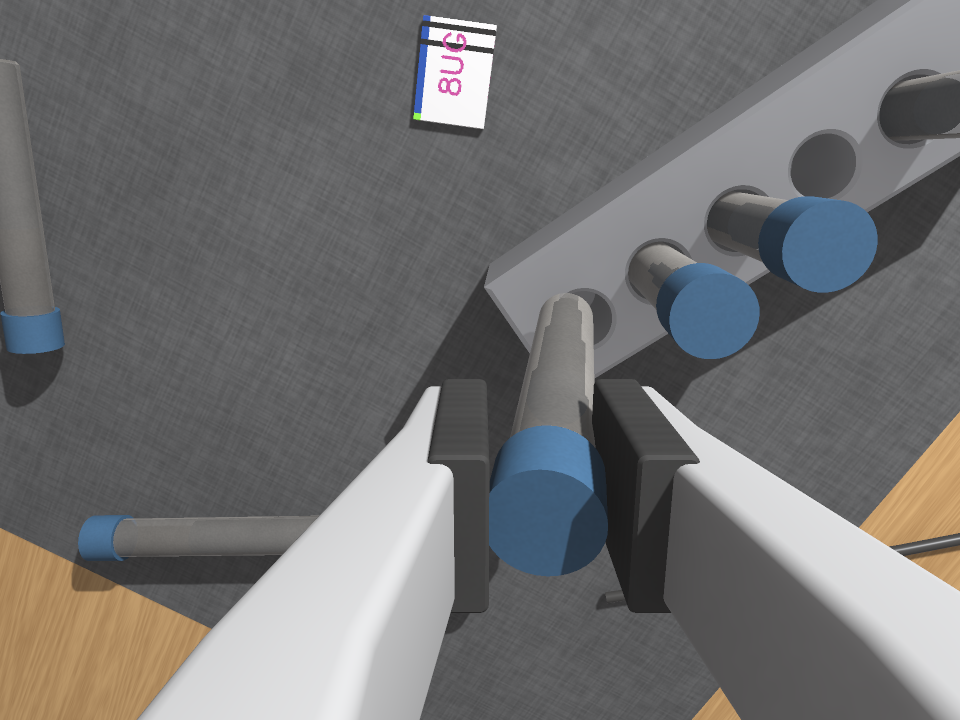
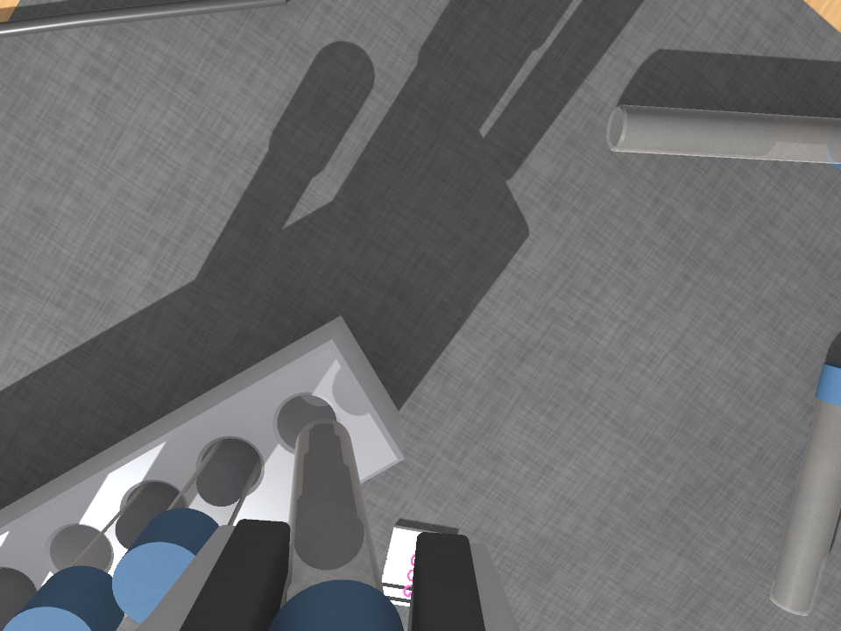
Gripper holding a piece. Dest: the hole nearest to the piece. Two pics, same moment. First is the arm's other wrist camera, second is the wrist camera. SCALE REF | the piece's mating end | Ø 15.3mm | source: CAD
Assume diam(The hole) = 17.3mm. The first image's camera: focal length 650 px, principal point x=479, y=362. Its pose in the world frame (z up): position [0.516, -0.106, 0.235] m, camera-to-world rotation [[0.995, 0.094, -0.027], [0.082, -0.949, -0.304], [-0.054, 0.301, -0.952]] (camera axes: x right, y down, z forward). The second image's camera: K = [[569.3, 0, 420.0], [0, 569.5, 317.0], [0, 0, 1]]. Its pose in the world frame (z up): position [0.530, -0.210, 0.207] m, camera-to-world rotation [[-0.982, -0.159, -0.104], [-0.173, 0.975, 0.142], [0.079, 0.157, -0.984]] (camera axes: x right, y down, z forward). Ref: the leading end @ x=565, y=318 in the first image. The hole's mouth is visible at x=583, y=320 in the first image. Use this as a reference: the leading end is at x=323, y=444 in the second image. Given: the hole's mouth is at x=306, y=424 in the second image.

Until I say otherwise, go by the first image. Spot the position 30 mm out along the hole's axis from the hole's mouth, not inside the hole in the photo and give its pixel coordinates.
x=594, y=348
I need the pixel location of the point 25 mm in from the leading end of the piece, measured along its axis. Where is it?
x=562, y=348
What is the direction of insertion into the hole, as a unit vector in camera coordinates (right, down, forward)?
[0.05, -0.30, 0.95]
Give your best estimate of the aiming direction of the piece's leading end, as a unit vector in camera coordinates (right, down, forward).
[0.15, -0.36, 0.92]
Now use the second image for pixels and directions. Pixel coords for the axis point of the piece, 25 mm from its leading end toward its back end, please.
x=325, y=477
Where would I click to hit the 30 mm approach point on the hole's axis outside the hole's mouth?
x=291, y=467
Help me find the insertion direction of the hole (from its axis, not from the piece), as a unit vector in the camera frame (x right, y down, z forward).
[-0.08, -0.16, 0.98]
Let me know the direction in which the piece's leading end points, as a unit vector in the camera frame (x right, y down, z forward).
[-0.18, -0.09, 0.98]
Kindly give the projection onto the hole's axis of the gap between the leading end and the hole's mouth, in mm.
7.7
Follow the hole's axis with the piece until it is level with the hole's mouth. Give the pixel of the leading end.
x=326, y=434
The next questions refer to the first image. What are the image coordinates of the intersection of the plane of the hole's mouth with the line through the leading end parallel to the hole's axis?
x=564, y=311
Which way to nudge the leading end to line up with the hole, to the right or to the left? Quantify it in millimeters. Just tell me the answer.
5.8 mm right
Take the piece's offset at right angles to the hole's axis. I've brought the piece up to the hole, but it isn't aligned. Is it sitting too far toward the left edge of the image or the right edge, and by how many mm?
The left edge, 5.8 mm
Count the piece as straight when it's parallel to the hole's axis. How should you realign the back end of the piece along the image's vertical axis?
Tilt it up
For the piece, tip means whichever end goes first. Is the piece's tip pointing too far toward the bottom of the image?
No
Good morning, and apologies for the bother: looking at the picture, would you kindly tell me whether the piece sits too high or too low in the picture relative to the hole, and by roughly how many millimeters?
Too high, by 2.5 mm
